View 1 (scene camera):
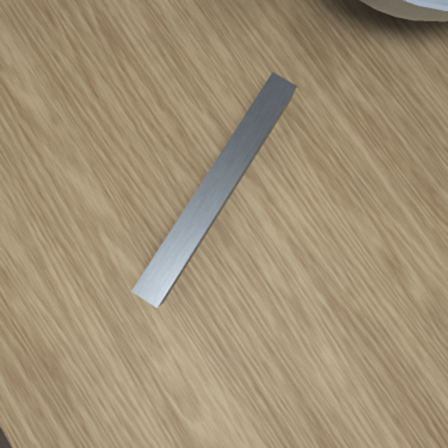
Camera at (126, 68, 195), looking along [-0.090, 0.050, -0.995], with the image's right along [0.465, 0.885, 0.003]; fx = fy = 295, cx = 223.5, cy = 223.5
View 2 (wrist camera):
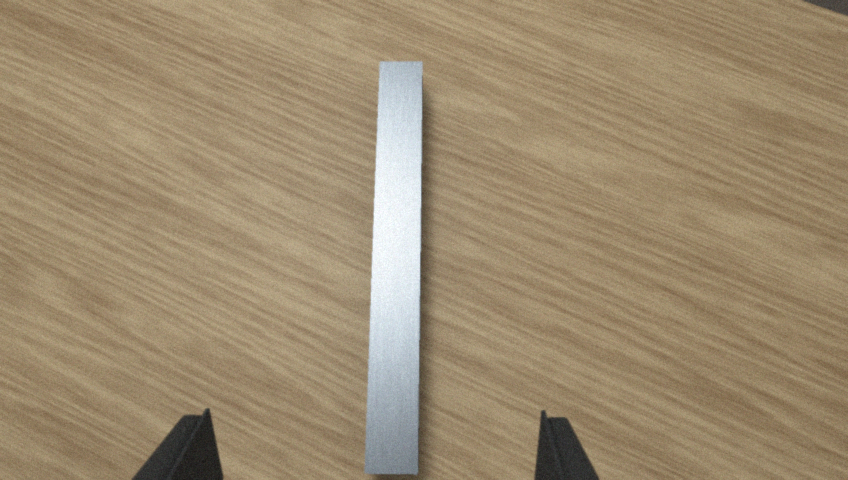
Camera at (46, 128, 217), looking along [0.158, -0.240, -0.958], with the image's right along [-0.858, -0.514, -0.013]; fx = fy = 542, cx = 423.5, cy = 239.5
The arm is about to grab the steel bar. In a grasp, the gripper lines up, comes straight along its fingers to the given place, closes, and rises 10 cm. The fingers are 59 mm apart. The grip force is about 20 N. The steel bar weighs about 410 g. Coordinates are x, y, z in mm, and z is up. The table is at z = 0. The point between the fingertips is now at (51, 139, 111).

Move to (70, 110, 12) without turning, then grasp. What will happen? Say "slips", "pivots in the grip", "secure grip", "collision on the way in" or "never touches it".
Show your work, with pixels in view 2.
Open fingertips: (321, 326) and (478, 326)
Their height above the table: 12 mm
Way in: clear.
The fingers overlap it by 14 mm from their tips.
Width at the pads: 17 mm
Once gripped, the pads press on it head-on.
Weight: about 410 g
Center of mass: (398, 250)
The pads can hold that.
Answer: secure grip

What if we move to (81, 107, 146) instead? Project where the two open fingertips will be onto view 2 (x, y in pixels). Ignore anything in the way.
(92, 141) and (499, 141)

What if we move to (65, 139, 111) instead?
(156, 401) and (468, 403)

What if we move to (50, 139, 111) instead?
(225, 444) and (545, 446)

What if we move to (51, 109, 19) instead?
(364, 347) and (528, 348)

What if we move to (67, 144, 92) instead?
(178, 417) and (446, 418)

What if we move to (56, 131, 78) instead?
(272, 392) and (511, 393)
